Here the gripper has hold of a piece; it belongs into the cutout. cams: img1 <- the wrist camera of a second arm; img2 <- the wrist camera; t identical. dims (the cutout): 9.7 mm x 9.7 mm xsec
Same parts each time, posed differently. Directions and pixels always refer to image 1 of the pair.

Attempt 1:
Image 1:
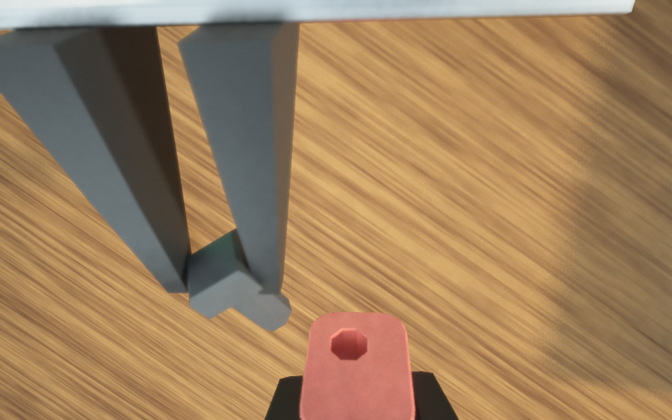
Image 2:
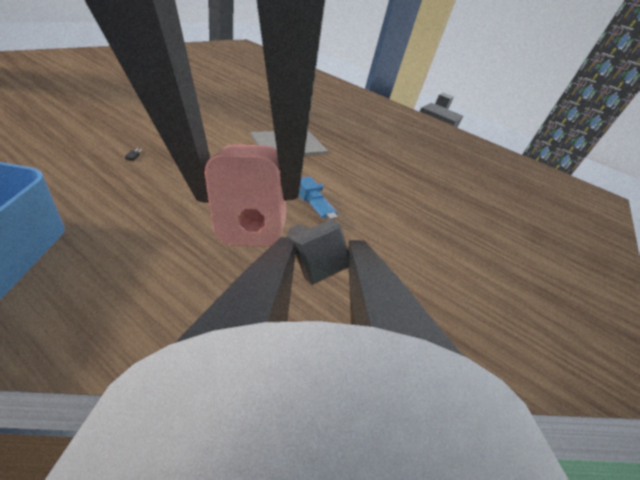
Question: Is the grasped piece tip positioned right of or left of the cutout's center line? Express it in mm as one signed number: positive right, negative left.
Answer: -18
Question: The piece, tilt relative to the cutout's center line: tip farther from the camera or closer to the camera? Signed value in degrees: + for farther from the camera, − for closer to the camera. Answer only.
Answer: 13

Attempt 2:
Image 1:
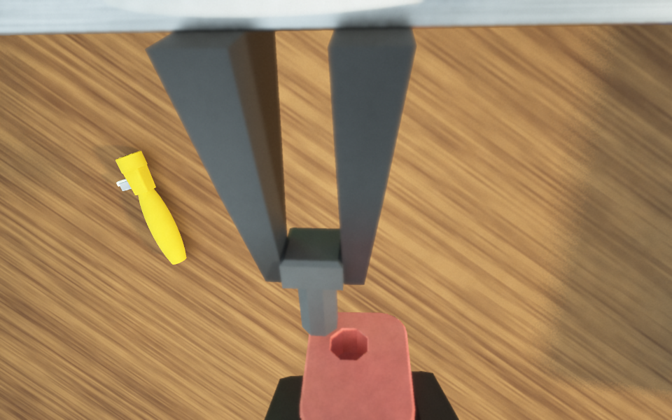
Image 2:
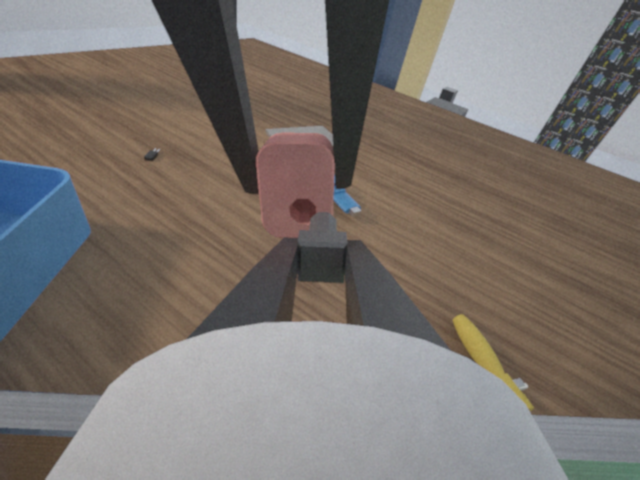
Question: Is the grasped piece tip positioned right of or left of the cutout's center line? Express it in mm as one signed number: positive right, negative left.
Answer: -7
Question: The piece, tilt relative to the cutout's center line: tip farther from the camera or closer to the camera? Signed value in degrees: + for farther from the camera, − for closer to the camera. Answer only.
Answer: 0

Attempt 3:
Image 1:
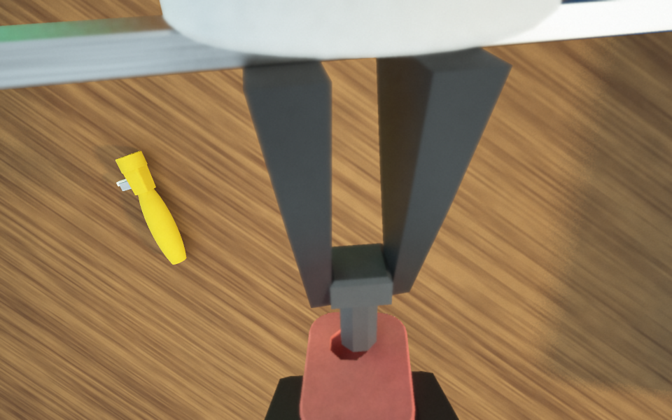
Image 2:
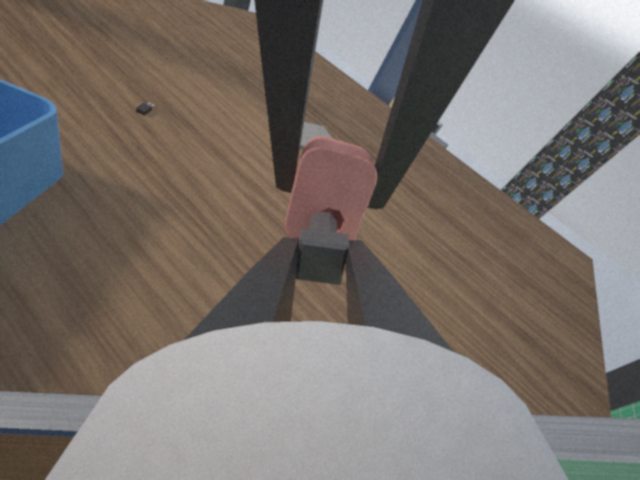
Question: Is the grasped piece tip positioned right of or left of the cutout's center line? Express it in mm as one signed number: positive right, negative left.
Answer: 2
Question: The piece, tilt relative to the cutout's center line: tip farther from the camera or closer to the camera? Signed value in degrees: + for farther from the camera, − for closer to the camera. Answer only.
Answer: 0

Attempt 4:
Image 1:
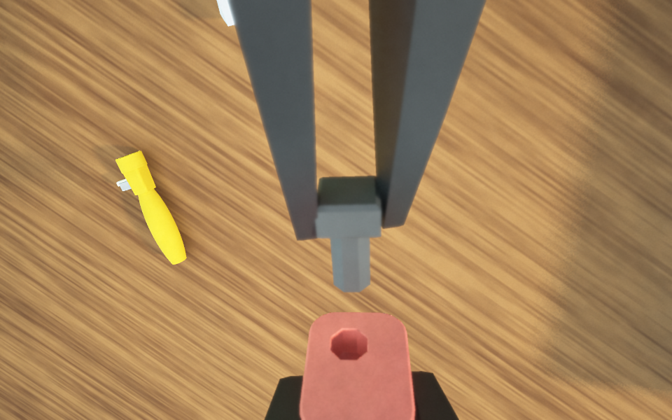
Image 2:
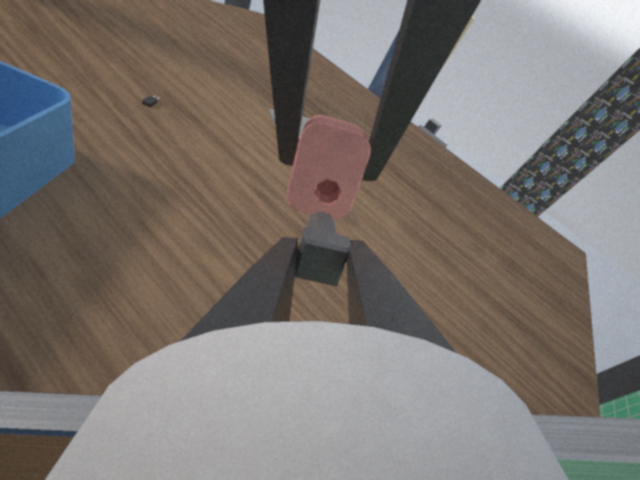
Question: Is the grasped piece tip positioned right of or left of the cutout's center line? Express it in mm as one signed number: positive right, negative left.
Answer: 1
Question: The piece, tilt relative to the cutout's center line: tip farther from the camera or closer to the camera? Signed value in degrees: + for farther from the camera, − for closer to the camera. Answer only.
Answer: 0

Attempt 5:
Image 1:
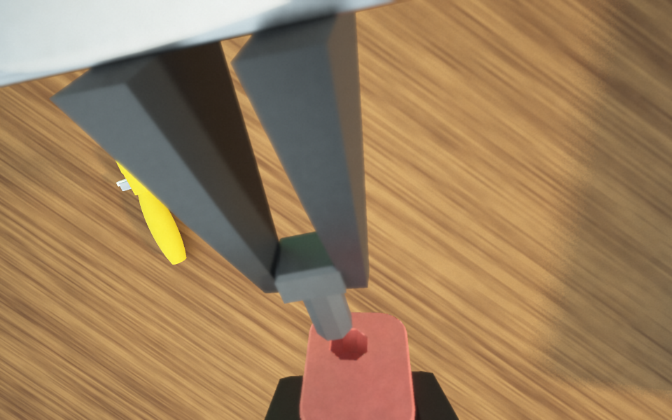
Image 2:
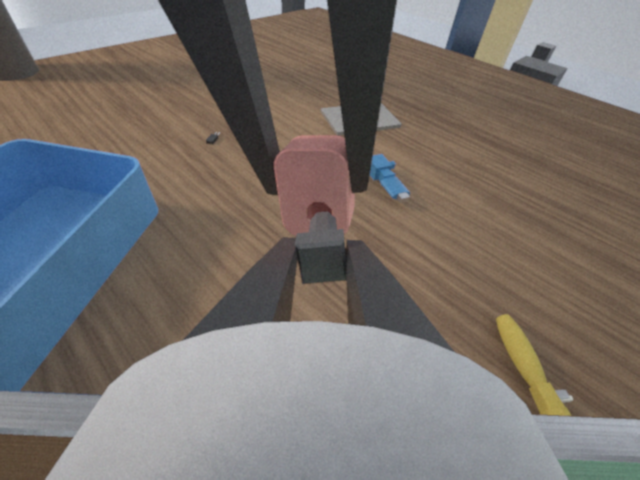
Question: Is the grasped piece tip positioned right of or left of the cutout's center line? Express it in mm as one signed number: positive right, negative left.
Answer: -4
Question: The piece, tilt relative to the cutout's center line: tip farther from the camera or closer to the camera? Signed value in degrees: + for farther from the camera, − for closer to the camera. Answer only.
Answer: 4

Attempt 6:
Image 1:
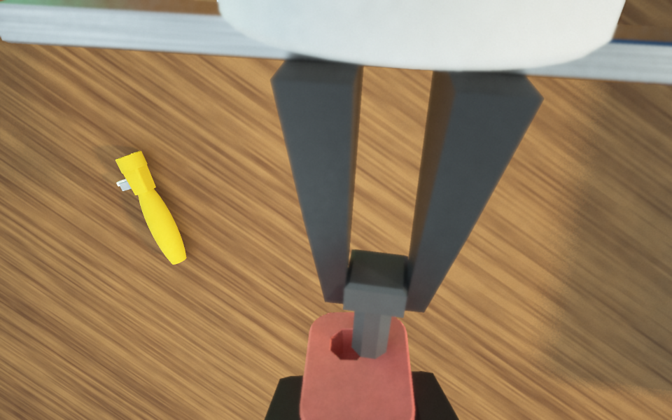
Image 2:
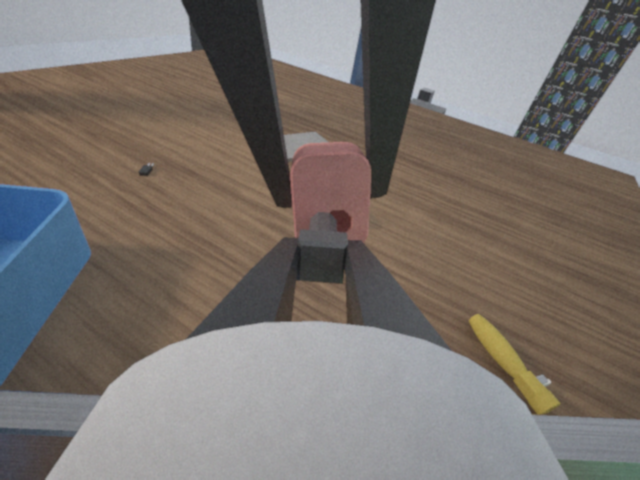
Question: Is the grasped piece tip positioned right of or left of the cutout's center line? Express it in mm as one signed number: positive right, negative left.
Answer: 5
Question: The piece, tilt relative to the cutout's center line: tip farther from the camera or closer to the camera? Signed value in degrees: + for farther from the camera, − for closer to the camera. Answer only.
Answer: -1
